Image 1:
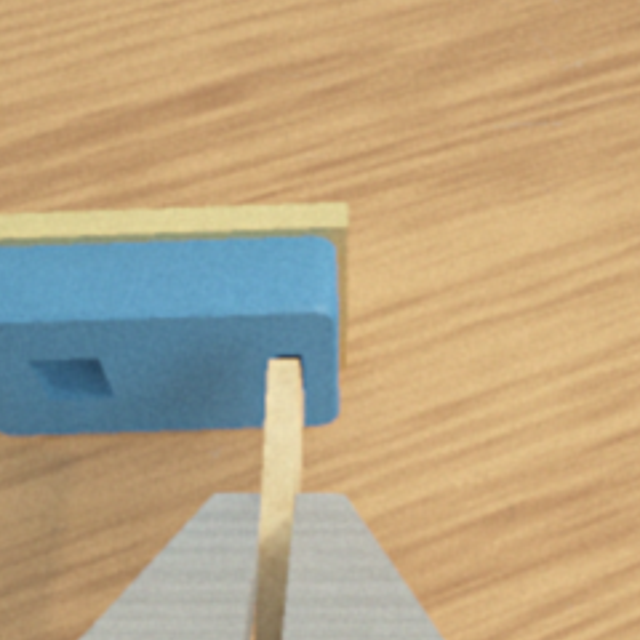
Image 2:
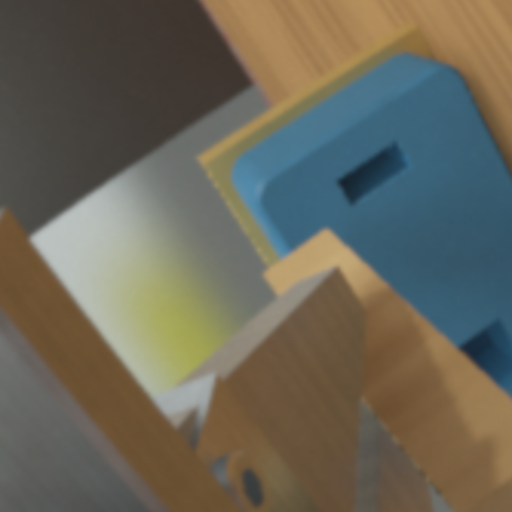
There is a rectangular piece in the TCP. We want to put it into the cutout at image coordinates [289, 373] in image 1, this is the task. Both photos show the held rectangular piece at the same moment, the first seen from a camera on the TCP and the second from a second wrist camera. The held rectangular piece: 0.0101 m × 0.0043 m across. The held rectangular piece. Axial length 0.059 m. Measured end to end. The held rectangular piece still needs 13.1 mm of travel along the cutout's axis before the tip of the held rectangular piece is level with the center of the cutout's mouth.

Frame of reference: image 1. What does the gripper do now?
Swing the rectangular piece's rear end 2.4° right, pivoting on its tip. Shift the rectangular piece 0.0166 m to the far side. Then guide it straight in.
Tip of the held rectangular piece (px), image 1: (286, 380)
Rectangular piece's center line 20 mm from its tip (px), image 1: (281, 498)
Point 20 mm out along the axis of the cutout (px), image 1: (290, 472)
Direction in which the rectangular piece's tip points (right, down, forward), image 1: [0.02, -0.90, 0.44]
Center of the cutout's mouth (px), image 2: (374, 173)
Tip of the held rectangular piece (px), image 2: (302, 263)
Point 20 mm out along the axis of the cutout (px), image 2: (428, 208)
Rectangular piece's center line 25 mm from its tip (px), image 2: (372, 337)
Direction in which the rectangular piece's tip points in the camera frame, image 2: [-0.39, -0.38, 0.84]
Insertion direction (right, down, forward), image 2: [-0.37, -0.35, 0.86]
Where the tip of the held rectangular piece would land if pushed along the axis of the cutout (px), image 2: (277, 236)
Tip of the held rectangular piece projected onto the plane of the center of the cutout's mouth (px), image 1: (286, 311)
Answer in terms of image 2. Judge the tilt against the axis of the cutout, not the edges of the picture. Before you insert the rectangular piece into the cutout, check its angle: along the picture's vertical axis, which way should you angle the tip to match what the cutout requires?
Down
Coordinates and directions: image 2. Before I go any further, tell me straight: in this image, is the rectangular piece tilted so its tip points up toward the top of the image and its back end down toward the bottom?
Yes
